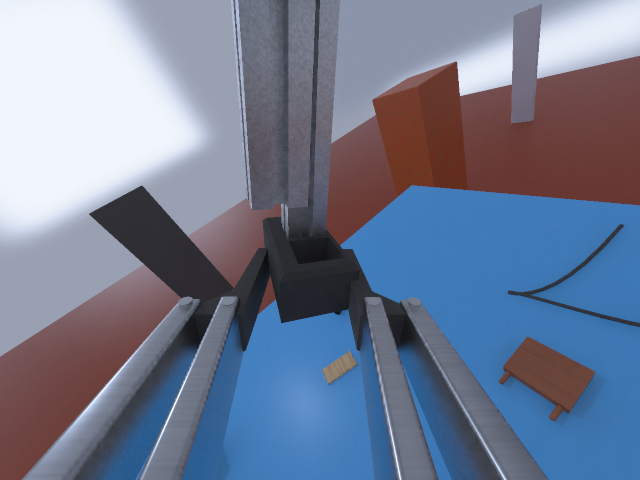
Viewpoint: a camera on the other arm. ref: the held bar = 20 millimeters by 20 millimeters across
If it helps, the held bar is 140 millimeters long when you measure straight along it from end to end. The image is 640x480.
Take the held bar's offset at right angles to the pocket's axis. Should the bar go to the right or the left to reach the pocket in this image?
The right
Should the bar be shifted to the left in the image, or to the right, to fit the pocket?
It should be shifted to the right.
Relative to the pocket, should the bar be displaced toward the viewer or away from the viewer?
Away from the viewer
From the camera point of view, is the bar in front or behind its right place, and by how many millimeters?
In front, 6.6 mm
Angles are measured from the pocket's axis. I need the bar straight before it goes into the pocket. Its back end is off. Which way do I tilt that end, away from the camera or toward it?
Toward the camera.
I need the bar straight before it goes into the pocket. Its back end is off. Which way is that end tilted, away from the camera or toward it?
Away from the camera.
